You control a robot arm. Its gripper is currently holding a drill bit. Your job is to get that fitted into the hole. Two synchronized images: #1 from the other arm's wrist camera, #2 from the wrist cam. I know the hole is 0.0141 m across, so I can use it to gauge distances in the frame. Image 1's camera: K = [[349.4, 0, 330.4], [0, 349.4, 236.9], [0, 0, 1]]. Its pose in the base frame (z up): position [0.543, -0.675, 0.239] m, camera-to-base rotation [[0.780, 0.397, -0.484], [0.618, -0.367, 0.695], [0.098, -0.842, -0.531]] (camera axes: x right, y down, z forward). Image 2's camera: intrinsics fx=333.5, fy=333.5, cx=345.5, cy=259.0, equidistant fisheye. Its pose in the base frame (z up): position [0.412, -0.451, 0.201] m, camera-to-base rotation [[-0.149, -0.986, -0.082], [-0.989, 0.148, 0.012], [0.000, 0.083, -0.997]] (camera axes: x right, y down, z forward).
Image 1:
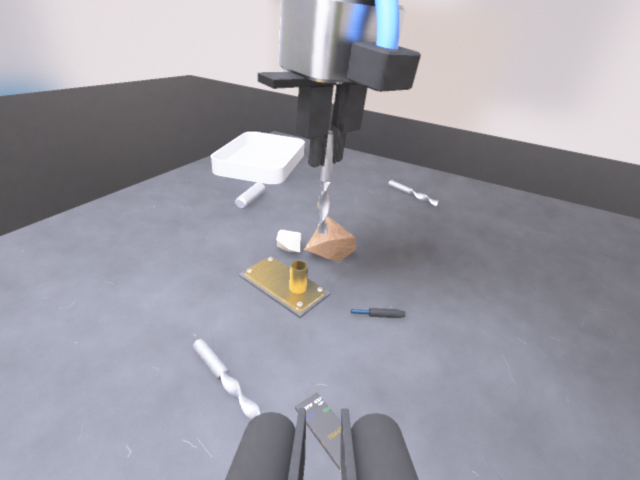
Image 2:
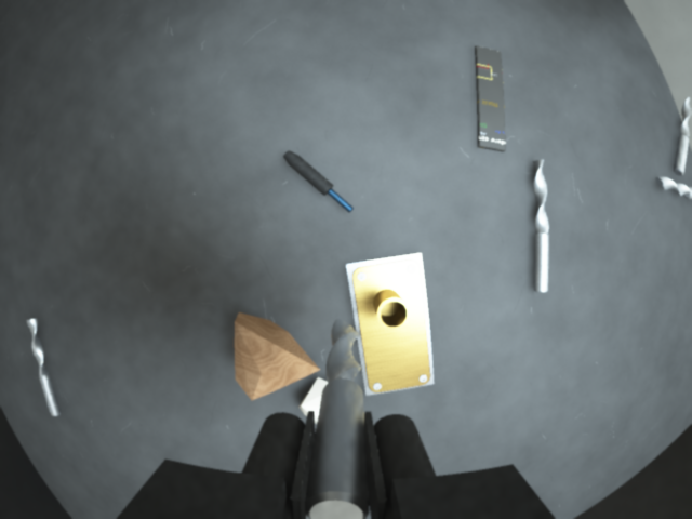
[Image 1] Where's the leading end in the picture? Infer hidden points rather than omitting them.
(321, 232)

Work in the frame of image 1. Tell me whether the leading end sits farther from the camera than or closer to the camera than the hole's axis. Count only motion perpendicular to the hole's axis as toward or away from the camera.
farther

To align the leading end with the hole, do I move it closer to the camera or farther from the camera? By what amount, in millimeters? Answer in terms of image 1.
closer, 16.0 mm

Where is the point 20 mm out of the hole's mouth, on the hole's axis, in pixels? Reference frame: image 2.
(400, 324)

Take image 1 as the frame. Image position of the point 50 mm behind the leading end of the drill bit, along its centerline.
(324, 182)

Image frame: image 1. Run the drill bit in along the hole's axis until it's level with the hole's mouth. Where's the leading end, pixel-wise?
(319, 257)

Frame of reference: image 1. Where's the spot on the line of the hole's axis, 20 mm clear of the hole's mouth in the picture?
(300, 248)

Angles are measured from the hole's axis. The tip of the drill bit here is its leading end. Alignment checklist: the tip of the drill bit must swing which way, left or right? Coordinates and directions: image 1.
left

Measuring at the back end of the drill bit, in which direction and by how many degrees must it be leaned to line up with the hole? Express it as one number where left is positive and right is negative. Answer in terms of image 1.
-2°

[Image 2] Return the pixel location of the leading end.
(345, 328)

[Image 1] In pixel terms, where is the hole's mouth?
(299, 265)

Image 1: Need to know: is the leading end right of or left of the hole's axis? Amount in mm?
right, 19.0 mm

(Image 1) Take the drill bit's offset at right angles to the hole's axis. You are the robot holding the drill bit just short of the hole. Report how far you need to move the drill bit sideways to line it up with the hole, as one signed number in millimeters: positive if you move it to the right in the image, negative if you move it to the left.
-19.0 mm

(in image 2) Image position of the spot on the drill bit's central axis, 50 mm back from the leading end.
(342, 390)

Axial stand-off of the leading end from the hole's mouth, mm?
29.5 mm

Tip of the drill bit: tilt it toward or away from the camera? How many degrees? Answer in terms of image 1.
Away, 4°

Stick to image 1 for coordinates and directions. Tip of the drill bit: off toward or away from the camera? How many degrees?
Toward, 4°

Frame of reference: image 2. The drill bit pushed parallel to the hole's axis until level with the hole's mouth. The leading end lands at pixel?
(345, 312)

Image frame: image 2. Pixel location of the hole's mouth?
(393, 314)
